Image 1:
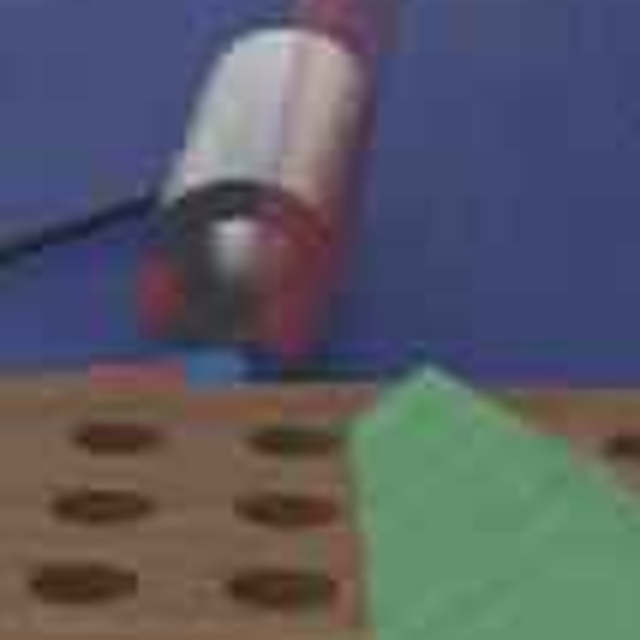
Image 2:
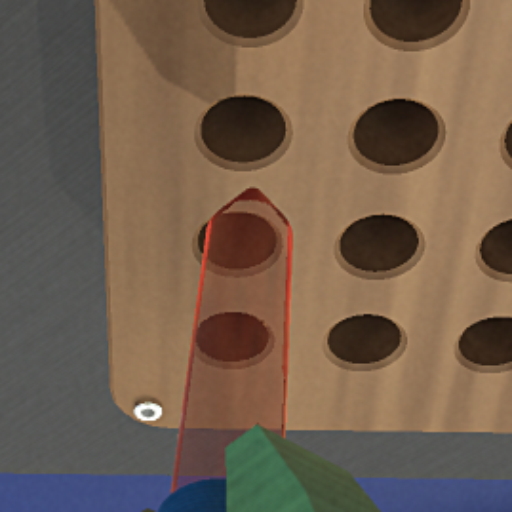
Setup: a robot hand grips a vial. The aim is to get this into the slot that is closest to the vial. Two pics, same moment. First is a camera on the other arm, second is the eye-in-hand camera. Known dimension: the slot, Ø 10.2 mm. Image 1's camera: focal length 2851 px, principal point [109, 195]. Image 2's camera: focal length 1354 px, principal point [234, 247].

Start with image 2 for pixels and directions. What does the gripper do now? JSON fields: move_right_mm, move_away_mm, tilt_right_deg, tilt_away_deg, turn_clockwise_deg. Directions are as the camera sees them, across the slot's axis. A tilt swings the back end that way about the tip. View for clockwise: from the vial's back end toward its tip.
{"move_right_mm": -0.9, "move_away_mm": -1.2, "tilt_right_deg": 4, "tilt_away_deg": 10, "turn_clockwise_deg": 0}
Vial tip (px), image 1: [285, 350]
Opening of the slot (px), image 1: [297, 437]
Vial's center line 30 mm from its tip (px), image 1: [337, 66]
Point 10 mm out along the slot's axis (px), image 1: [297, 346]
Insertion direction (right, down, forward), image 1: [0.02, 0.96, 0.28]
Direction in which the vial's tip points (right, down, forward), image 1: [-0.16, 0.96, 0.22]
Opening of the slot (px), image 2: [243, 133]
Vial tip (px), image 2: [252, 196]
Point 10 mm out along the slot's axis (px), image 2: [244, 189]
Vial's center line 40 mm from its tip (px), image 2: [232, 429]
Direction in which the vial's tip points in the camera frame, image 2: [0.06, -0.55, 0.83]
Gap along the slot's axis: 9.9 mm
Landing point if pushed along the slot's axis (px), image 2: [251, 141]
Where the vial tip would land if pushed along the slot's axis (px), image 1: [285, 440]
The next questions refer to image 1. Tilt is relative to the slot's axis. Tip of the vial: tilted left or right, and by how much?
Left by 10°
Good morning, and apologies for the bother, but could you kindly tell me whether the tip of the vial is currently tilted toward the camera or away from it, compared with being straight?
Toward
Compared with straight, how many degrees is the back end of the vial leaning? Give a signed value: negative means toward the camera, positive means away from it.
+4°
